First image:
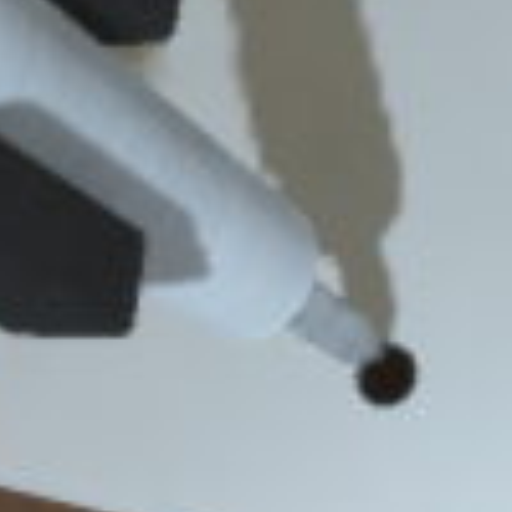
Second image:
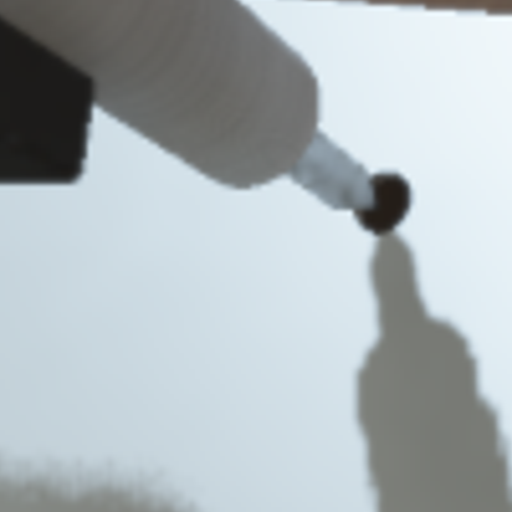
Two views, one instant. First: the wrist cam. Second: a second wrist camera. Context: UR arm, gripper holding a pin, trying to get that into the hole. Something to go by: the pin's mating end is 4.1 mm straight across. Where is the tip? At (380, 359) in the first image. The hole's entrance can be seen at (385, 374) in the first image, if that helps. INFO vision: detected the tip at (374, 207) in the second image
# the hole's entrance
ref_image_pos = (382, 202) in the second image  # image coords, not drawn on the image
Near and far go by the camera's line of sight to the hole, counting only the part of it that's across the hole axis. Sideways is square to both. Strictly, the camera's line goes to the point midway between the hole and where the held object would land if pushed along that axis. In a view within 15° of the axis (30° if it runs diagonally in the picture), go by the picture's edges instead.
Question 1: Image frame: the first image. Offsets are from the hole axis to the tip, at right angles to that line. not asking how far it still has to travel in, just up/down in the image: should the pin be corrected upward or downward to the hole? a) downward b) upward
a

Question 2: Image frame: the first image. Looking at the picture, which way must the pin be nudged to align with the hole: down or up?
Down

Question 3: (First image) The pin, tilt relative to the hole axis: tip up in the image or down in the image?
Down

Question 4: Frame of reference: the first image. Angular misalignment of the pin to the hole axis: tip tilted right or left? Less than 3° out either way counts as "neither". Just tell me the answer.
Right
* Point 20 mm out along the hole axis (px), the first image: (296, 310)
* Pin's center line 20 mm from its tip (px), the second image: (262, 122)
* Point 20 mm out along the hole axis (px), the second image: (247, 102)
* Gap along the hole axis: 1 mm
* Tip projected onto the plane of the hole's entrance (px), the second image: (382, 212)
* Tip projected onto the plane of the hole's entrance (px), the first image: (385, 363)

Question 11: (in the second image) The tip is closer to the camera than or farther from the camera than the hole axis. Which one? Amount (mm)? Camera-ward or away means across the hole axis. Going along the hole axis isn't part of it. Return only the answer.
1 mm closer
